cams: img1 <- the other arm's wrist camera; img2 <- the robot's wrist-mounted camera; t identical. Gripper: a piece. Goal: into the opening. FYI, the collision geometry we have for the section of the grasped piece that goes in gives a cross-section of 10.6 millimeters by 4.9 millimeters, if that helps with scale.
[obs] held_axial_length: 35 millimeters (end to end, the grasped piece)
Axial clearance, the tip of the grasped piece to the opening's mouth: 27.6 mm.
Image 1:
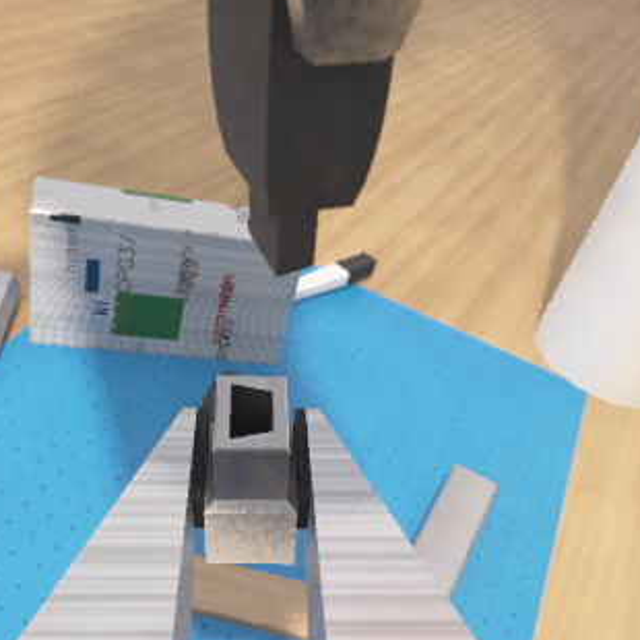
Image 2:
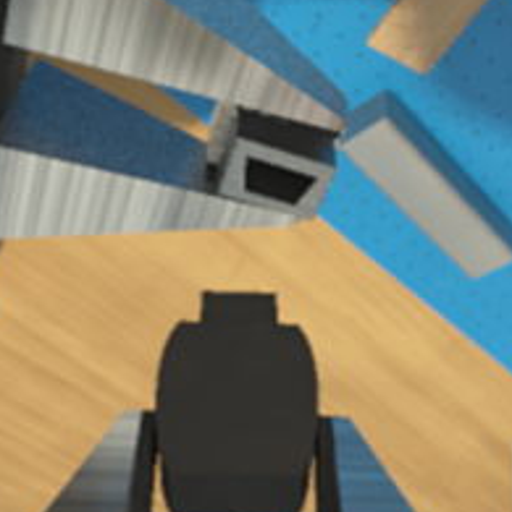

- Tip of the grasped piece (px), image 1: (282, 252)
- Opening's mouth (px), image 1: (251, 410)
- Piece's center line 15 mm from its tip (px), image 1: (289, 117)
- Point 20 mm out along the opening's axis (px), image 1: (252, 288)
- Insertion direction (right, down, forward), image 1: [-0.04, 0.72, 0.69]
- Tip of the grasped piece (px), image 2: (239, 304)
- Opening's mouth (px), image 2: (276, 182)
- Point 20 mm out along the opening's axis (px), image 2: (277, 261)
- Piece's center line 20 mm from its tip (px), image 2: (236, 407)
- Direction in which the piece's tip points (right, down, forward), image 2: [0.01, -0.78, 0.63]
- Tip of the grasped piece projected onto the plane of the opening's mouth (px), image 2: (241, 191)
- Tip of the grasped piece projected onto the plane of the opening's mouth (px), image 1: (275, 432)
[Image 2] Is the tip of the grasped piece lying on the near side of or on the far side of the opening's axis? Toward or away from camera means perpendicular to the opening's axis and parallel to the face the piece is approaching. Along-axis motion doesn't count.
Far side
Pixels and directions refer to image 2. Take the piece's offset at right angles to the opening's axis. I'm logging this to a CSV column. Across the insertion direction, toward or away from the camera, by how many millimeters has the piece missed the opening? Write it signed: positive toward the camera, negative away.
-1.7
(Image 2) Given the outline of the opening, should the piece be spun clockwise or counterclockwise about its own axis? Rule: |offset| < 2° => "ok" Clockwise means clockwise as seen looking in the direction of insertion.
Clockwise
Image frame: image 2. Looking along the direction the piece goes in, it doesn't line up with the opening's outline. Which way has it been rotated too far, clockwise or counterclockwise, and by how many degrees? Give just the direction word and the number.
counterclockwise 17
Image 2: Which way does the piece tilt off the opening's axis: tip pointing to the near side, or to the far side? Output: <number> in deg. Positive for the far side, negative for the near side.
-1
